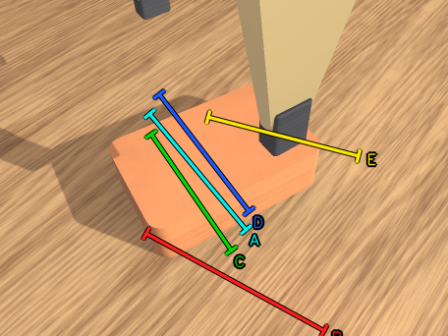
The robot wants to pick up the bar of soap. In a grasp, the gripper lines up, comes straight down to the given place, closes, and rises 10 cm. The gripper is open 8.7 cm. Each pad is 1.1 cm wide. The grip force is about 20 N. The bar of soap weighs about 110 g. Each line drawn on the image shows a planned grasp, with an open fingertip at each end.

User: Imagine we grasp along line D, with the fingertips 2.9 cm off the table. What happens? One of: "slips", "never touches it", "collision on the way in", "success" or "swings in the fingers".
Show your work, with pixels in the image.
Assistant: Open fingertips: [159, 94] and [249, 211]
Way in: clear.
Between the pads: nothing. They close 0.3 cm short of it.
Answer: never touches it
